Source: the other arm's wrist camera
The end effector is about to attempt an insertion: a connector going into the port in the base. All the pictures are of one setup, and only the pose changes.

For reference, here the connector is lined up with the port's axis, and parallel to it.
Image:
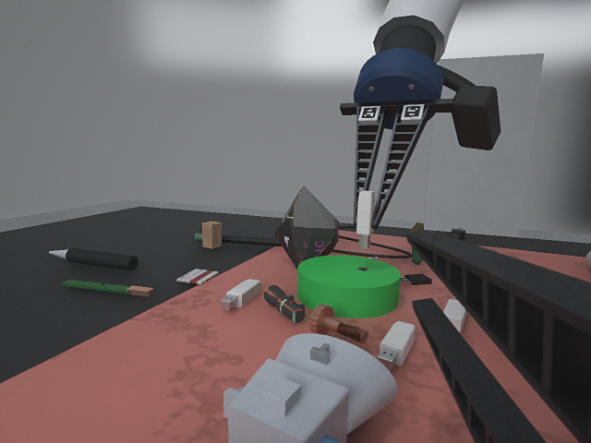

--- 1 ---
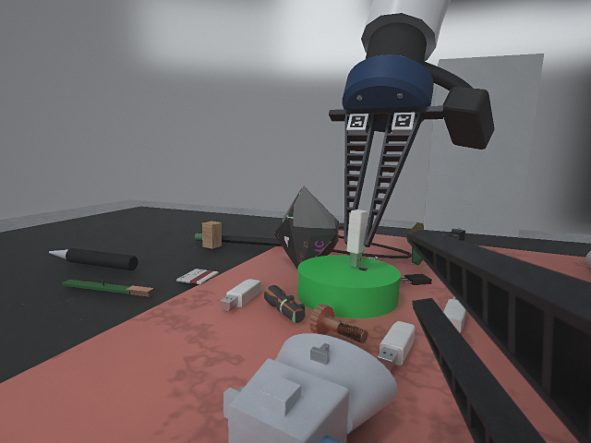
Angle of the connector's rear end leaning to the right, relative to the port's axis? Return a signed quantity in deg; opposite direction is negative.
2

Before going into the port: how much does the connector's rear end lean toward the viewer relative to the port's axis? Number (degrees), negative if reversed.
0
